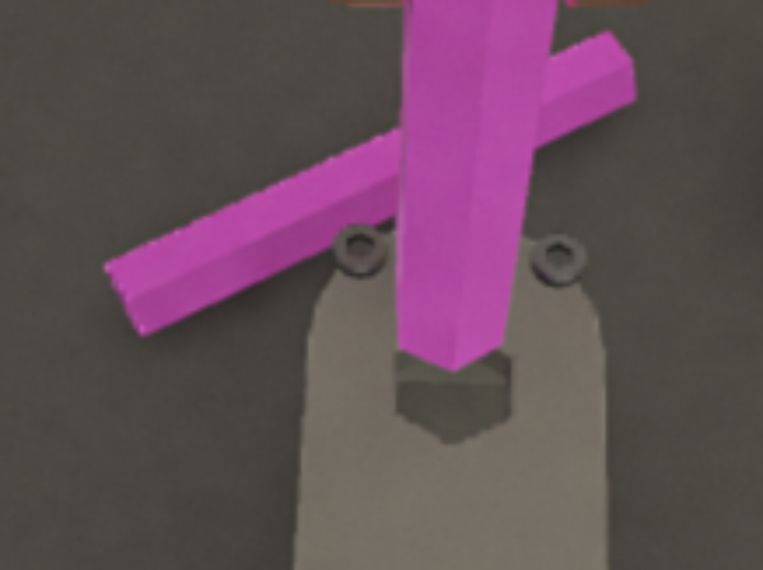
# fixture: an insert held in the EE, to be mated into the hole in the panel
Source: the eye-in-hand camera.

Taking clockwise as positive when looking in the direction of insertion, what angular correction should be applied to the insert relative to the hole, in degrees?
5°
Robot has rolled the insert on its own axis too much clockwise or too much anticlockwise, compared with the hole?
anticlockwise
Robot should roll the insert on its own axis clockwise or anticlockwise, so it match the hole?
clockwise
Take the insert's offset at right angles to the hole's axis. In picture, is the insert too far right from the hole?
No
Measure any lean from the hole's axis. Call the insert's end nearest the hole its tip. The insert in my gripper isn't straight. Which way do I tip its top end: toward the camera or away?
Toward the camera.
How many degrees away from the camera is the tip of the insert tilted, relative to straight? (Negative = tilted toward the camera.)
-8°
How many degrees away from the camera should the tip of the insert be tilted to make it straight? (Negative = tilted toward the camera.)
8°
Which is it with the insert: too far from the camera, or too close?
Too far from the camera, 4 mm.
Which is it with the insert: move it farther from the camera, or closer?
Move it closer to the camera, 4 mm.
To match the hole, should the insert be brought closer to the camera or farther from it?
Closer
